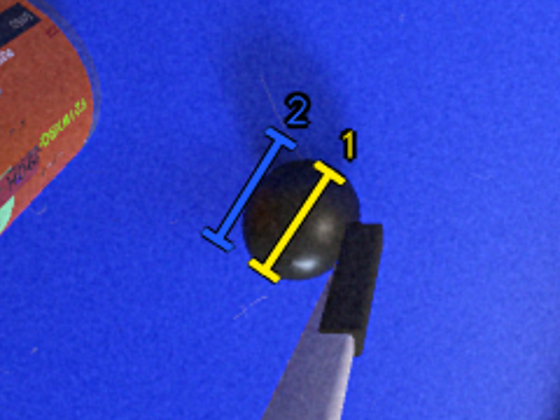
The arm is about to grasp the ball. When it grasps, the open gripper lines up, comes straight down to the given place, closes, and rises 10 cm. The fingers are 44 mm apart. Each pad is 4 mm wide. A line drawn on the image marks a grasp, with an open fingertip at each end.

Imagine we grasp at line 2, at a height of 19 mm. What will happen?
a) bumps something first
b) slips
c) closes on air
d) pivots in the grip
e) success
b
